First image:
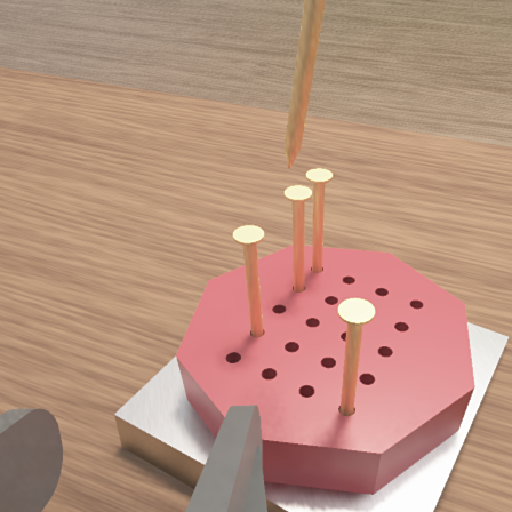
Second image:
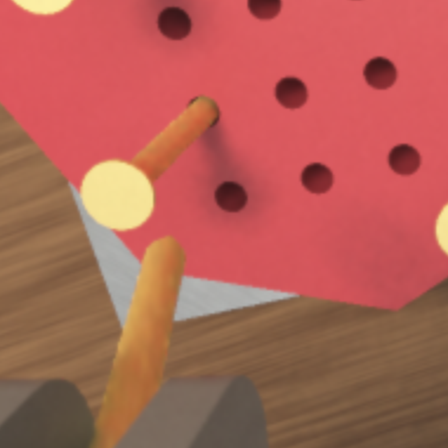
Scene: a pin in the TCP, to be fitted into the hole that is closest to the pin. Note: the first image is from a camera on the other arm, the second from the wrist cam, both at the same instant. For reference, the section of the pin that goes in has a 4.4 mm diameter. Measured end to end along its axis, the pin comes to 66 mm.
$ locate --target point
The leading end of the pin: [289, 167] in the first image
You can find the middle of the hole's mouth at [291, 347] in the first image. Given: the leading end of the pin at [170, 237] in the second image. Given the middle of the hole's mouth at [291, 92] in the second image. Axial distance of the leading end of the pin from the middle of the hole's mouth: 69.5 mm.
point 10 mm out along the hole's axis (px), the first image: [291, 327]
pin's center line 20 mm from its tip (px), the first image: [300, 96]
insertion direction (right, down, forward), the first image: [-0.01, 0.70, 0.71]
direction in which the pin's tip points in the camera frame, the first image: [-0.17, 0.59, 0.79]
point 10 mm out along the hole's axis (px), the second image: [278, 108]
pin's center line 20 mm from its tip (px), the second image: [154, 303]
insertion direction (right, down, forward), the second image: [0.01, -0.33, 0.94]
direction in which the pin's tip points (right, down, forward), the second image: [-0.20, -0.32, 0.93]
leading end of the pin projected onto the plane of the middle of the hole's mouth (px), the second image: [292, 90]
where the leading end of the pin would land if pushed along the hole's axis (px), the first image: [293, 346]
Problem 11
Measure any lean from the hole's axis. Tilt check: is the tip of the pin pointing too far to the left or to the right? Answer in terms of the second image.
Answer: left
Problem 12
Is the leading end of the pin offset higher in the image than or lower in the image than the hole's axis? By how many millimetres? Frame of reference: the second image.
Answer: 0.4 mm higher
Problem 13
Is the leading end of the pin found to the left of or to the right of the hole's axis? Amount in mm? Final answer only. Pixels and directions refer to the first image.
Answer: 0.5 mm right
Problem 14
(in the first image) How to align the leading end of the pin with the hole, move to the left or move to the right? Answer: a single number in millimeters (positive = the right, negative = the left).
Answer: -0.5
